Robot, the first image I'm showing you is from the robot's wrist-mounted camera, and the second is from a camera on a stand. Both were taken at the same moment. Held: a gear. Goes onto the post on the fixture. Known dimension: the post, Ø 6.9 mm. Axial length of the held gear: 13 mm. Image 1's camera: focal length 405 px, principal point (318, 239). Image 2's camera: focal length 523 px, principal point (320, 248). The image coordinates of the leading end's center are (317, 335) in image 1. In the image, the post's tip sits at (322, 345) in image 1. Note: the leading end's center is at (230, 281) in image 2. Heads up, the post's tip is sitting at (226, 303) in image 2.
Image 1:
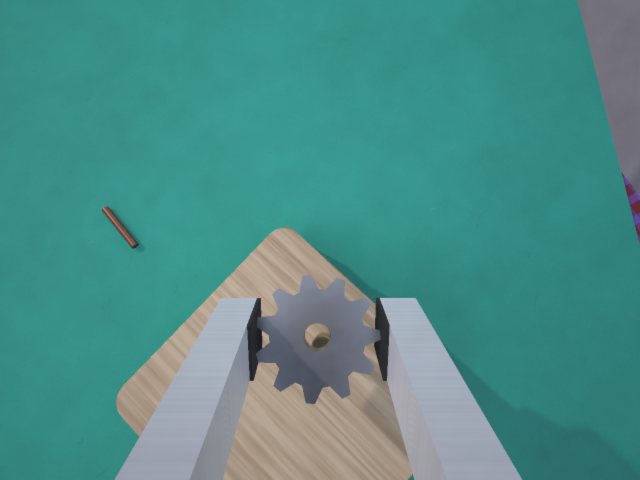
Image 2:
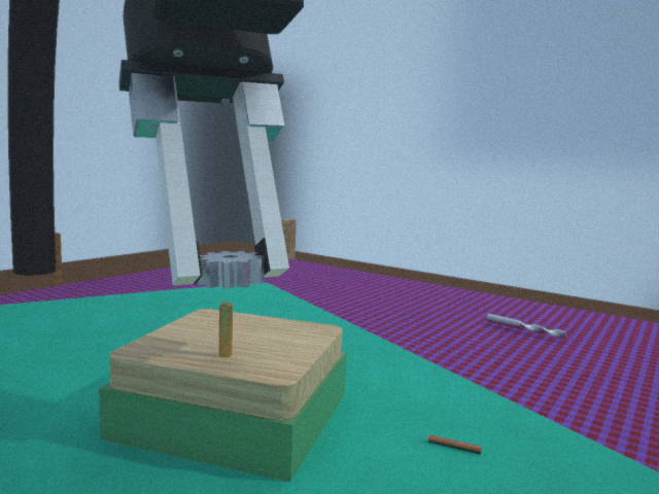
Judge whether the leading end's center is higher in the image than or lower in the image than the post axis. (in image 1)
higher
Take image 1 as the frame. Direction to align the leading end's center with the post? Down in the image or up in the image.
down
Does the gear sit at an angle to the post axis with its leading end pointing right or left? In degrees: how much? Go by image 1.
left, 2 deg
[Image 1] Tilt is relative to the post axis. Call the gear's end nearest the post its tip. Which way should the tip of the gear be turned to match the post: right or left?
Right
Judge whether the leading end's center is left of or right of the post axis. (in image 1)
left
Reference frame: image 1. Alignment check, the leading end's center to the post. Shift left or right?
right
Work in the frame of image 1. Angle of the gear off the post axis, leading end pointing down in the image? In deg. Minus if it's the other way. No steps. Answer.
-1
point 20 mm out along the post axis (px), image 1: (320, 350)
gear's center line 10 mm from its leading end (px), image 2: (230, 261)
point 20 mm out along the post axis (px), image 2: (226, 265)
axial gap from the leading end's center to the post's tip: 12.5 mm
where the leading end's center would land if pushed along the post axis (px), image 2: (230, 305)
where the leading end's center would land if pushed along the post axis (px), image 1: (318, 333)
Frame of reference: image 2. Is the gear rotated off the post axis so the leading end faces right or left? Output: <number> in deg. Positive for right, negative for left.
+2
